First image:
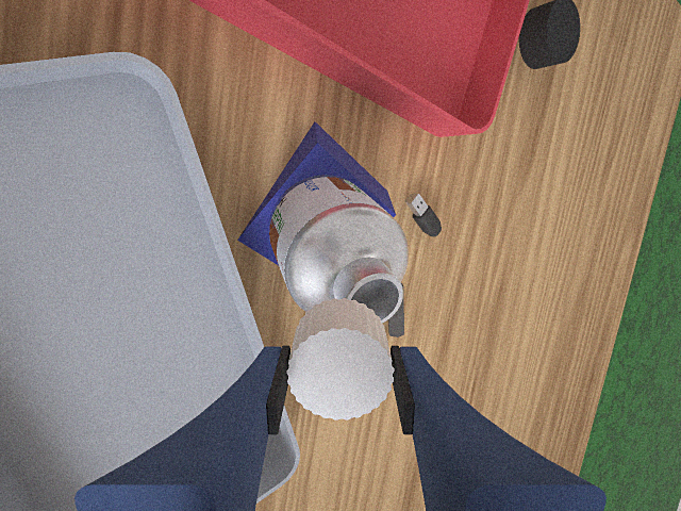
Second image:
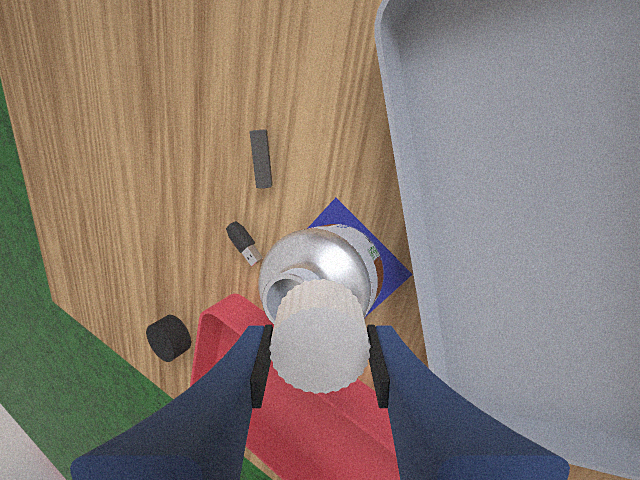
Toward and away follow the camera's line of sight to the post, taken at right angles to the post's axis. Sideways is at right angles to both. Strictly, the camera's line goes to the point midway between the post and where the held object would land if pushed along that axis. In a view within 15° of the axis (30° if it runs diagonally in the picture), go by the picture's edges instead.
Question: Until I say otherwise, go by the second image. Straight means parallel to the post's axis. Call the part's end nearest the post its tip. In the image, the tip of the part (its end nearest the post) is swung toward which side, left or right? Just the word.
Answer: left
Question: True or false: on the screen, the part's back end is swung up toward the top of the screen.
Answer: False
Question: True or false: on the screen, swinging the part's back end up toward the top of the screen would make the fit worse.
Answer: False
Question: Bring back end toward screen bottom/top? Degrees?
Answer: Toward screen top, 12°
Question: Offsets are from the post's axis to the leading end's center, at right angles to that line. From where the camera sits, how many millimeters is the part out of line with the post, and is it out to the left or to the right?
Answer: 18 mm, to the right
